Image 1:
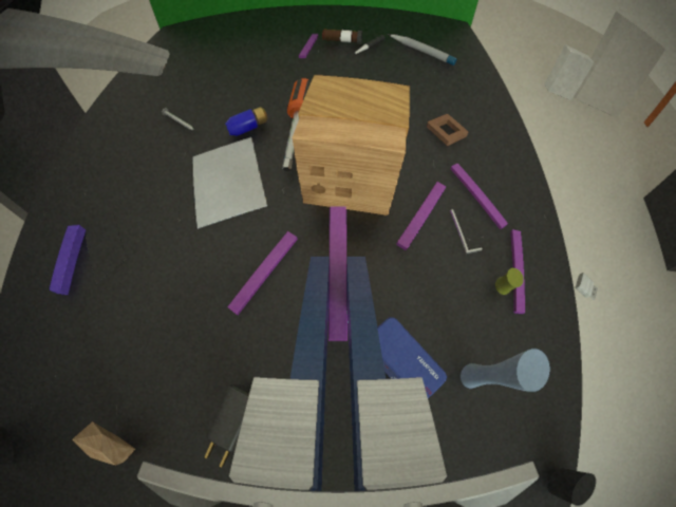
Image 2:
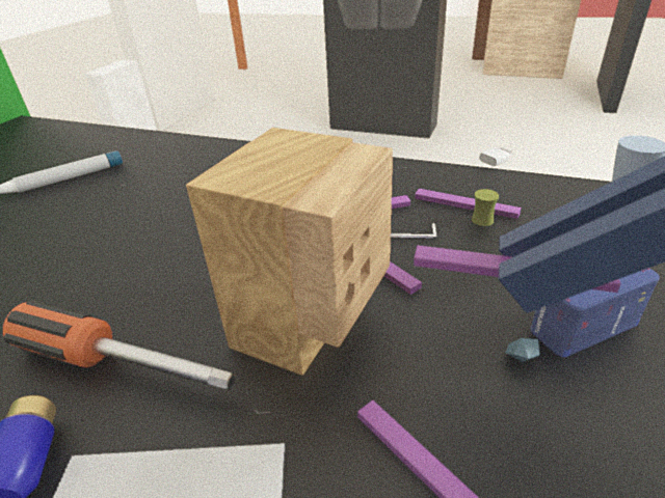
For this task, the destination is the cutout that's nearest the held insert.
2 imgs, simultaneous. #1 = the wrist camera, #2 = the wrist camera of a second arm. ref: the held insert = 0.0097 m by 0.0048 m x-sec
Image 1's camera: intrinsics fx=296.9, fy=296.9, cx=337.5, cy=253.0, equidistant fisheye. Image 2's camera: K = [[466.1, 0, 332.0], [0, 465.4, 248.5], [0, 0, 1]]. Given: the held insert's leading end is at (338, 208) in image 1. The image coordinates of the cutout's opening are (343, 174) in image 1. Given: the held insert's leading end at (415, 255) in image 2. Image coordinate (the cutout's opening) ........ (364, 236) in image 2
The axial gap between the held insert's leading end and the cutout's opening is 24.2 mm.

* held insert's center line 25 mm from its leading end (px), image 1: (338, 245)
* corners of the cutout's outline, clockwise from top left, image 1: (335, 170), (352, 172), (352, 178), (335, 176)
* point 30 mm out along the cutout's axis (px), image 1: (336, 213)
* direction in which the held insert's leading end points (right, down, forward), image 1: [0.00, -0.92, 0.40]
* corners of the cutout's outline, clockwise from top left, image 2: (369, 225), (369, 236), (360, 248), (359, 237)
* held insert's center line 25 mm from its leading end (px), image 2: (474, 263)
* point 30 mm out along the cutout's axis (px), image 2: (428, 251)
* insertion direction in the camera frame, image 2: [-0.90, -0.22, 0.38]
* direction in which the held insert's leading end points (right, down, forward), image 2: [-0.96, -0.12, 0.26]
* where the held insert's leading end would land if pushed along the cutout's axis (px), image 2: (365, 243)
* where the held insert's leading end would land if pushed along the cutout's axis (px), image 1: (344, 178)
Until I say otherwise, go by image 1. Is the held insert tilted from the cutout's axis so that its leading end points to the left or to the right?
left
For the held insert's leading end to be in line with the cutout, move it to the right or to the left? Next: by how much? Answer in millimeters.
left, 0.6 mm
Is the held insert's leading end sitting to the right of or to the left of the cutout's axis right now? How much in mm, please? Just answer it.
right, 0.6 mm
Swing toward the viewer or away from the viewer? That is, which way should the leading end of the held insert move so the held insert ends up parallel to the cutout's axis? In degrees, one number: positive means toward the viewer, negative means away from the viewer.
1
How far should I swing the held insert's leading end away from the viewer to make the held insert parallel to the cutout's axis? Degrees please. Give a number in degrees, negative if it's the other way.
-1
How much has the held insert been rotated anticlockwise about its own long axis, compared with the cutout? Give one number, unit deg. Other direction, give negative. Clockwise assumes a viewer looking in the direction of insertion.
0
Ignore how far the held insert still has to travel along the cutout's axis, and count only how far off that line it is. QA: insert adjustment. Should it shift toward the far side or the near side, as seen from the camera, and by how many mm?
Near side, 3.9 mm
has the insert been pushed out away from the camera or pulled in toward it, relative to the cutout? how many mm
pushed out away from the camera, 3.9 mm
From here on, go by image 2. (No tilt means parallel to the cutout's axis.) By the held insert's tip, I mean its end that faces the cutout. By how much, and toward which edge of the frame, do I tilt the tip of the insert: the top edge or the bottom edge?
6° toward the top edge
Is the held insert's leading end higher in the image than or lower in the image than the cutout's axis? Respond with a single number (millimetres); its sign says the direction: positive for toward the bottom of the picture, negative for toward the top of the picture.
3.0
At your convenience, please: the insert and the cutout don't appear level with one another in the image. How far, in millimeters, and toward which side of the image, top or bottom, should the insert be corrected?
Toward the top, 3.0 mm
